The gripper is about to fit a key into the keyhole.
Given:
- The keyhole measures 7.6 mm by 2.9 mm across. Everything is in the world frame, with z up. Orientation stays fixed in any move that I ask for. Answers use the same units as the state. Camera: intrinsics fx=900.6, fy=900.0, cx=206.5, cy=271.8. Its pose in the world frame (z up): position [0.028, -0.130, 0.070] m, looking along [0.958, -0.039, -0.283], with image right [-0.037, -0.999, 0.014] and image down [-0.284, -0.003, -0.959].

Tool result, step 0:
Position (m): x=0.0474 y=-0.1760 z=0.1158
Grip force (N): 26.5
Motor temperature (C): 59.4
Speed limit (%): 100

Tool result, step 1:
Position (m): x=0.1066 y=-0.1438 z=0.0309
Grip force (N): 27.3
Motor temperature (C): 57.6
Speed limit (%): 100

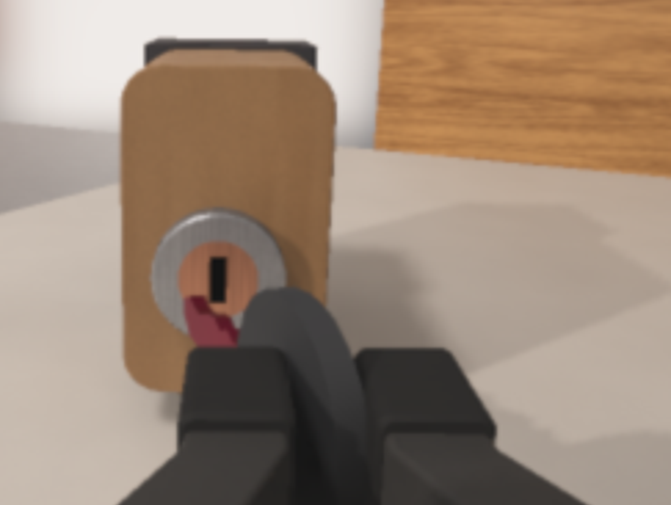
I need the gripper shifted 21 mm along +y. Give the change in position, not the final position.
x=0.0000 y=0.0210 z=0.0000

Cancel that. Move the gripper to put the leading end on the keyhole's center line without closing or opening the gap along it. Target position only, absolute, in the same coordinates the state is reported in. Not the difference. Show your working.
Now at x=0.1066 y=-0.1438 z=0.0309
Move by x=-0.0002 y=-0.0034 z=-0.0024
x: 0.1066 - 0.0002 = 0.1064
y: -0.1438 - 0.0034 = -0.1472
z: 0.0309 - 0.0024 = 0.0285
Final answer: x=0.1064 y=-0.1472 z=0.0285
